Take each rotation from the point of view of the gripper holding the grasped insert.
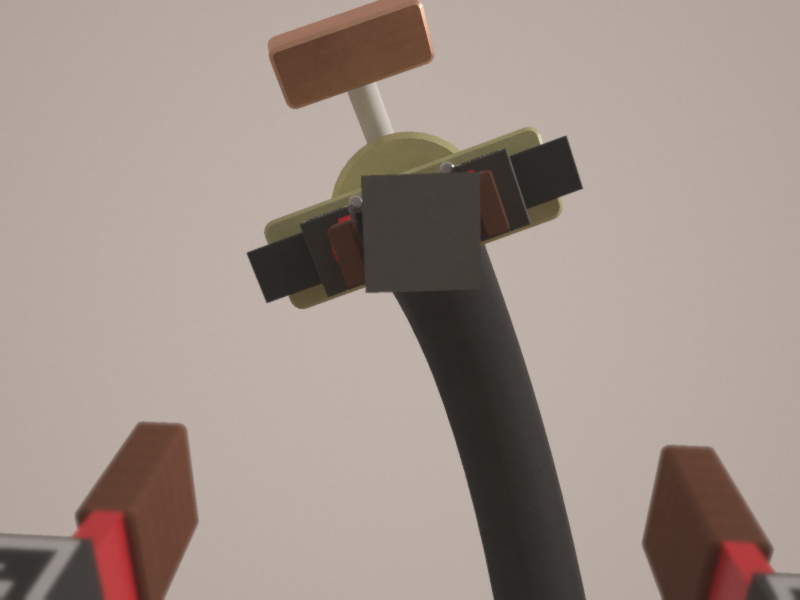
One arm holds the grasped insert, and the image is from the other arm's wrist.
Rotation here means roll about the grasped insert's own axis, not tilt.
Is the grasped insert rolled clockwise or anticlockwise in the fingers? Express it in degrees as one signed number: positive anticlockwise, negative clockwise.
18
